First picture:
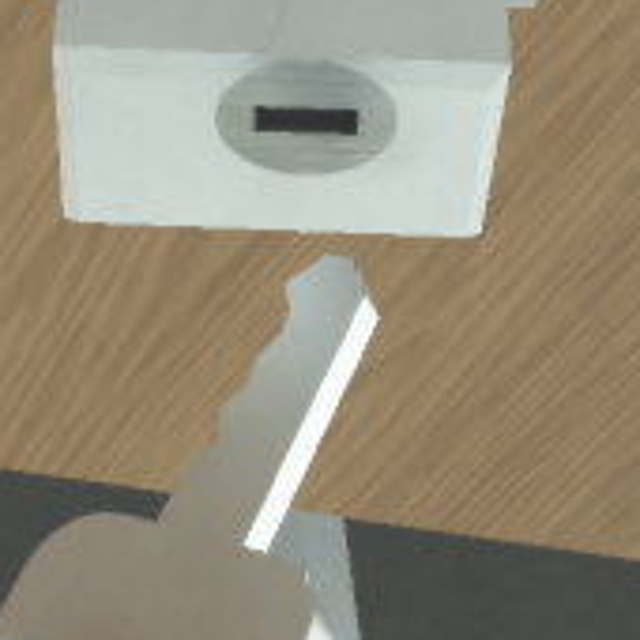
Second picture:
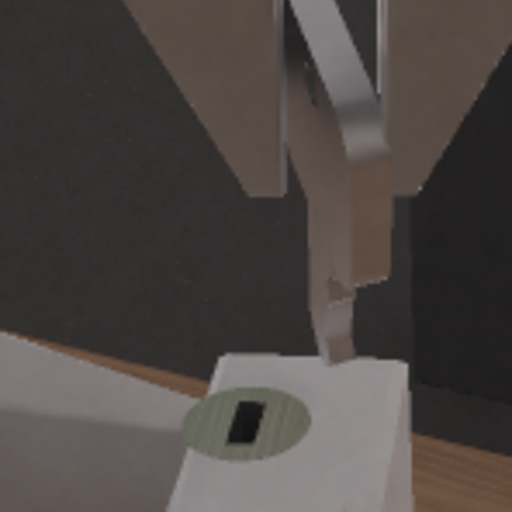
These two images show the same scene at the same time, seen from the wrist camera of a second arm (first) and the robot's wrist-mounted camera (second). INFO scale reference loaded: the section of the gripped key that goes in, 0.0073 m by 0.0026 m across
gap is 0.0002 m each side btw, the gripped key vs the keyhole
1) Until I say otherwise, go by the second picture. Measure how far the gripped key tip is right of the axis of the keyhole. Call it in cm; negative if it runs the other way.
0.9
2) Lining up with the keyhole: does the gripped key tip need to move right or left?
left
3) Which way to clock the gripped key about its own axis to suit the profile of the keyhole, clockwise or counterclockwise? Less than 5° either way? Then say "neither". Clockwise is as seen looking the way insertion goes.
clockwise
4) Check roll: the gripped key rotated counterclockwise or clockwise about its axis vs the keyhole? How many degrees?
24° counterclockwise
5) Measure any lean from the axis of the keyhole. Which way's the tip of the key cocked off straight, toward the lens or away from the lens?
Away
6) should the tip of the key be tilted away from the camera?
no
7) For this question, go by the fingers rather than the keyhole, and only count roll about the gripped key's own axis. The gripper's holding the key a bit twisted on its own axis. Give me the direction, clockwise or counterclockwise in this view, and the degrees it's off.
Counterclockwise, 17°
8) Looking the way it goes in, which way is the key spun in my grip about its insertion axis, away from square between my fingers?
Counterclockwise
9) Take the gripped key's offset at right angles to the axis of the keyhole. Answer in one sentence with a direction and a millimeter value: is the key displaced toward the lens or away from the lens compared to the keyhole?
It is displaced 2 mm away from the lens.
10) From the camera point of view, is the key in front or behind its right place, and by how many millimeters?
Behind, 2 mm
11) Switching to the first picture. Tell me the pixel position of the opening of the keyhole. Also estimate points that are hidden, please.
[306, 120]
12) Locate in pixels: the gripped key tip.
[345, 267]
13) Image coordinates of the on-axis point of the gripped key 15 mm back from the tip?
[258, 439]
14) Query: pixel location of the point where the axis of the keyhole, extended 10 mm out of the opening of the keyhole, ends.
[304, 233]
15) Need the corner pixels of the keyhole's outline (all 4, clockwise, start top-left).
[254, 105], [360, 109], [357, 134], [253, 130]
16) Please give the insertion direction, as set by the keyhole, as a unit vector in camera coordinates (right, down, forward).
[0.03, -0.72, 0.69]
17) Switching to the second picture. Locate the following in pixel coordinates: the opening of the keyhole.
[246, 423]
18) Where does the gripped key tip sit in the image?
[333, 353]
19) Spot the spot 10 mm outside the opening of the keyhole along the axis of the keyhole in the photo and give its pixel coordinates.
[239, 340]
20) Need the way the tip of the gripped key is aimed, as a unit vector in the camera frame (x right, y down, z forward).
[0.01, 0.66, 0.75]
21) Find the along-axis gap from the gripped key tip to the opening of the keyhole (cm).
0.7
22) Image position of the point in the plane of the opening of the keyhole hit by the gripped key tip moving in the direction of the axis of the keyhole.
[336, 408]
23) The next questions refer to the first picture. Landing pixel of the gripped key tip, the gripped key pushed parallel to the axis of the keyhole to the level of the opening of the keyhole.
[345, 194]
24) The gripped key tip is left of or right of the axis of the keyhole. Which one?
right
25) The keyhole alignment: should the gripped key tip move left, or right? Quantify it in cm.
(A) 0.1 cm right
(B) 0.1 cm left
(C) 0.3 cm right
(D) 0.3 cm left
D
